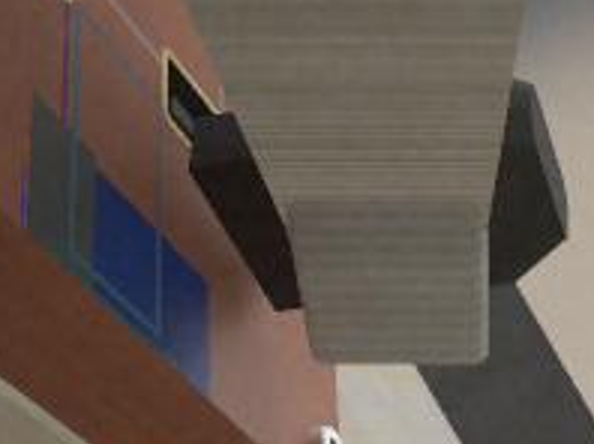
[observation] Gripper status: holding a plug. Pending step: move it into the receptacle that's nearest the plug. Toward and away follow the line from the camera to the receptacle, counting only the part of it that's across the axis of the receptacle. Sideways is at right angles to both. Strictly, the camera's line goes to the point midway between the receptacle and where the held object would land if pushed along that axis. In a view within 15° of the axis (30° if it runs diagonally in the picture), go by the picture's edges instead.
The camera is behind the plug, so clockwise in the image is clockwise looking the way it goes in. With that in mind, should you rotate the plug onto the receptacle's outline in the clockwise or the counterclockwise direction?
Rotate it in the counterclockwise direction.

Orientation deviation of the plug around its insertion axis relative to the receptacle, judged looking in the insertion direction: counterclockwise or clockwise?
clockwise

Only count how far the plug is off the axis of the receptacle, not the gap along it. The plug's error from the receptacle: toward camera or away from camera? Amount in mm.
Toward camera, 8.8 mm.

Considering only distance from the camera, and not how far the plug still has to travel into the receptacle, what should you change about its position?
Move it farther from the camera

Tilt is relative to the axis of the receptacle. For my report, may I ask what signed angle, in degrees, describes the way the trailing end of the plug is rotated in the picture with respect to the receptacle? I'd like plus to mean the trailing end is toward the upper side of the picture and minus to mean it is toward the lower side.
-6°

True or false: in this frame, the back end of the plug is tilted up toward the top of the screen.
False

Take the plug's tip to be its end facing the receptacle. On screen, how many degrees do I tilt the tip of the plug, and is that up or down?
6°, down

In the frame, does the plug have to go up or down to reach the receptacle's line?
It has to go up in the frame.

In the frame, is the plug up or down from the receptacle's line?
It's down from the line in the frame.
